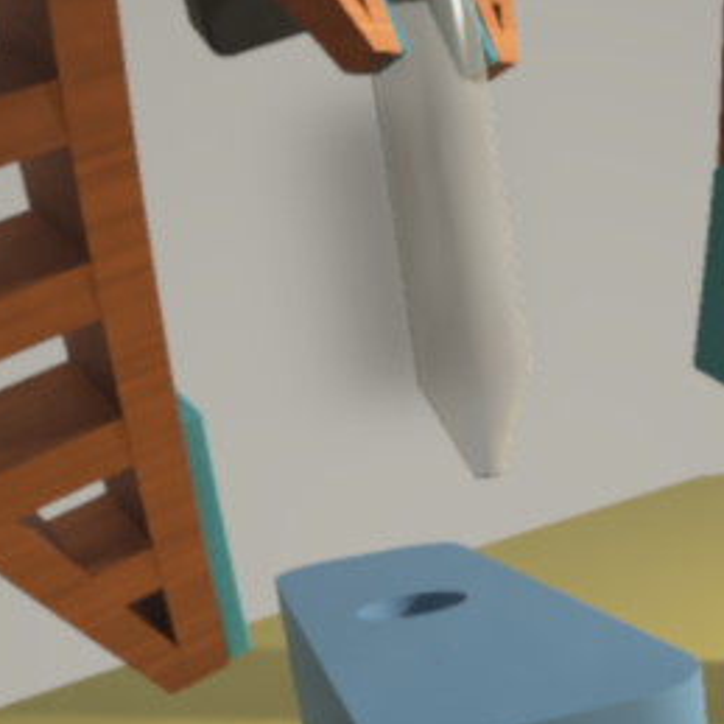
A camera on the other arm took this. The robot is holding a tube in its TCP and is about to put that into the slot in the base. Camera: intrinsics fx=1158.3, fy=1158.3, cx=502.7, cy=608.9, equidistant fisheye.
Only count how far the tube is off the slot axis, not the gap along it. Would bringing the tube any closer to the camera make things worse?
Yes
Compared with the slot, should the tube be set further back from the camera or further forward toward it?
Further back
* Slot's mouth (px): [412, 604]
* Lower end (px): [489, 476]
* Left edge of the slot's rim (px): [356, 613]
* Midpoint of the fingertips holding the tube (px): [437, 67]
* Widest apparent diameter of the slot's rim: 112 px
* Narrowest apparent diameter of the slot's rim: 22 px
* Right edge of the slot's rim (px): [467, 596]
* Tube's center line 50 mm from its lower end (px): [432, 103]
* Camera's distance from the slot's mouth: 16.0 cm
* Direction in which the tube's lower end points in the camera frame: [0.15, 0.97, 0.20]
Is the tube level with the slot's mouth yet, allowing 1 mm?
No
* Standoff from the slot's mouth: 16.6 mm
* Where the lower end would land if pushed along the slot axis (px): [506, 598]
